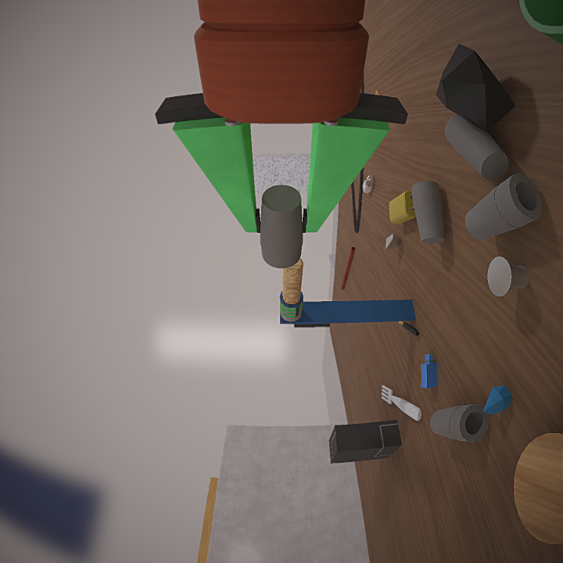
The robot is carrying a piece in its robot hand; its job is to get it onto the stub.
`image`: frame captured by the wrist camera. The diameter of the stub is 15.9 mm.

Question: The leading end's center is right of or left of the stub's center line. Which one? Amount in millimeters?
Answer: Left, 7.9 mm
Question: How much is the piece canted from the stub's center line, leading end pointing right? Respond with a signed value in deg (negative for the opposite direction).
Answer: -1
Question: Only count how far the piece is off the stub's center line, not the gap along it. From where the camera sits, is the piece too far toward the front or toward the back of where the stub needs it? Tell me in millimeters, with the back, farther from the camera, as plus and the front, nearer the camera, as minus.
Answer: -8.4 mm
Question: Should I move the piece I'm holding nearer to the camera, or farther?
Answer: I should move it farther.
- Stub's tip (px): (292, 263)
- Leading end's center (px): (281, 252)
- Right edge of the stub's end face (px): (301, 263)
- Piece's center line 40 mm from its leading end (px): (281, 209)
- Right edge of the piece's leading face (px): (301, 252)
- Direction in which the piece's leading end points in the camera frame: [0.00, 0.49, 0.87]
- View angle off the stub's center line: 33 deg
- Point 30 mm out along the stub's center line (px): (293, 238)
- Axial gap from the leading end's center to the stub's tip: 26.0 mm
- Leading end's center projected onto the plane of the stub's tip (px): (281, 272)
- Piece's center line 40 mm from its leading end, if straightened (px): (280, 209)
